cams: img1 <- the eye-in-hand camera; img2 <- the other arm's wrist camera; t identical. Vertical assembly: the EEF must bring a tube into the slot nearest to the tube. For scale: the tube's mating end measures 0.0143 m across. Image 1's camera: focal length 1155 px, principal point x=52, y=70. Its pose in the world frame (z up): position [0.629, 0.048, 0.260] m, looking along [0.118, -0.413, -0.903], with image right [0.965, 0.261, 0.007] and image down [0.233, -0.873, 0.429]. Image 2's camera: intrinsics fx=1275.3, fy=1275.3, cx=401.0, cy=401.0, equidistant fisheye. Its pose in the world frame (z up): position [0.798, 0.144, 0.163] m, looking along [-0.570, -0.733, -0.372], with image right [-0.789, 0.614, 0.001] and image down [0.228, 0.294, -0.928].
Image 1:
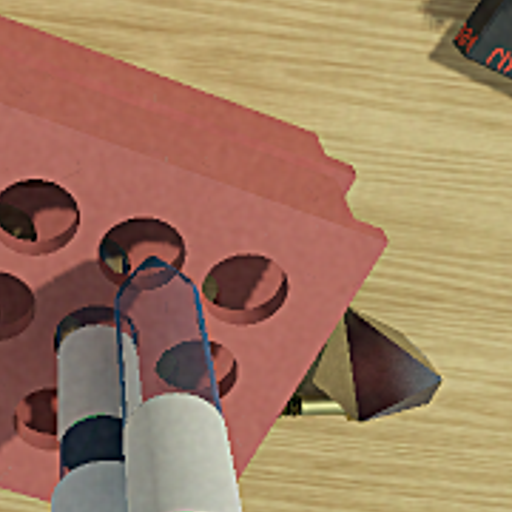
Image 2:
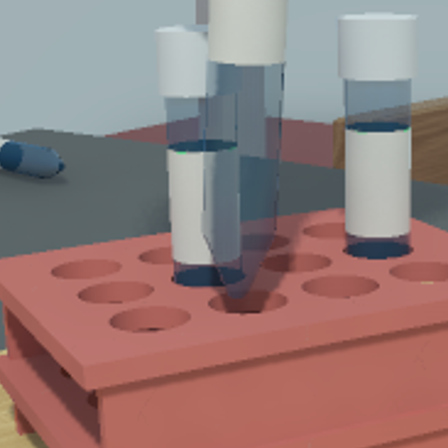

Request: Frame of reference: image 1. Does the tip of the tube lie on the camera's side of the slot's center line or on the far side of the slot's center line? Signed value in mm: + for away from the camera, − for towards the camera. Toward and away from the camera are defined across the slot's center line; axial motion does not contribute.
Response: 1

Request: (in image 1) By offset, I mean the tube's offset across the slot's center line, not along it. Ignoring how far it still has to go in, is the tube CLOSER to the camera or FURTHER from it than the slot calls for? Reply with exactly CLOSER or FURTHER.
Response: FURTHER

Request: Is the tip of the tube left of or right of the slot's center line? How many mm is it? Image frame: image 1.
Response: right, 2 mm

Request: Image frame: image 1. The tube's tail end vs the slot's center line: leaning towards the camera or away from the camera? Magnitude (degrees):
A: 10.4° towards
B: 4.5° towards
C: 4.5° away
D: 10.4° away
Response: B

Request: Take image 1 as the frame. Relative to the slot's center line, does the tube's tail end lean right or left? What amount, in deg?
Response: left, 0.5°

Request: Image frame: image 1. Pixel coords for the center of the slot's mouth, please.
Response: x=141, y=254

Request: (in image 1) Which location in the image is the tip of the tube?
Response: x=152, y=264

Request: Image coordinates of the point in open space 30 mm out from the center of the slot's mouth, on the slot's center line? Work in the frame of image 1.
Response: x=156, y=366

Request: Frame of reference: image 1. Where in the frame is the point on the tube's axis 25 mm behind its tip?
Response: x=163, y=347

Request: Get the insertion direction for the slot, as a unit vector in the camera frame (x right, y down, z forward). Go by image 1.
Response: [-0.01, -0.43, 0.90]

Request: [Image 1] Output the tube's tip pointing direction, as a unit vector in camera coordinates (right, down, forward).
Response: [0.01, -0.36, 0.93]

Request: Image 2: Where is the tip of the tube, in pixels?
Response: x=237, y=295

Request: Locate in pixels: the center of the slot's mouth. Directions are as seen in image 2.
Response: x=248, y=301

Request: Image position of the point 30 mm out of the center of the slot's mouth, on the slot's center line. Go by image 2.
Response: x=242, y=150

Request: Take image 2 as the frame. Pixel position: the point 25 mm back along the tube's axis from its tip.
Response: x=241, y=170

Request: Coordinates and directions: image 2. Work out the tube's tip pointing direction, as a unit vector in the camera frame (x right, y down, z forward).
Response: [-0.07, 0.91, 0.40]

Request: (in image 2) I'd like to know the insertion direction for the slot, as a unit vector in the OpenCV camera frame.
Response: [0.00, 0.93, 0.37]

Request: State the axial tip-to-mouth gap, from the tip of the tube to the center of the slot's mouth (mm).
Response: 2 mm

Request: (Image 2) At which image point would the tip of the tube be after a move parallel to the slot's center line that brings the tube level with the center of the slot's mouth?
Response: x=237, y=302

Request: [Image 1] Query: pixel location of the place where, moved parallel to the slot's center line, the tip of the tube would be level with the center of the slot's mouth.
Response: x=151, y=259

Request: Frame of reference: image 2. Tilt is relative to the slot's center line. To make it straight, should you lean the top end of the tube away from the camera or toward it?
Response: away

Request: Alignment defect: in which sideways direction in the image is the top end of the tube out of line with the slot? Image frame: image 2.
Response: Right

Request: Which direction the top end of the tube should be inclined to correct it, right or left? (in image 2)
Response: It should be inclined to the left.
